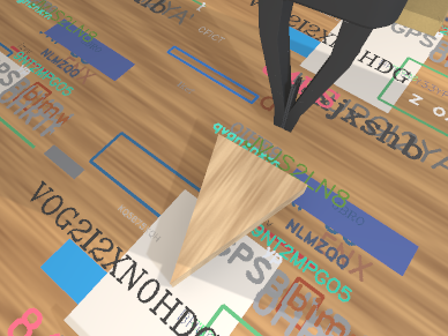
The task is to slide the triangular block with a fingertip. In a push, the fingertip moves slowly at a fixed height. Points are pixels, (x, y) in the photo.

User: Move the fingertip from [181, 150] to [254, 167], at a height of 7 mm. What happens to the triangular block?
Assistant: It slides, and turns clockwise by about 40° (seen from above).
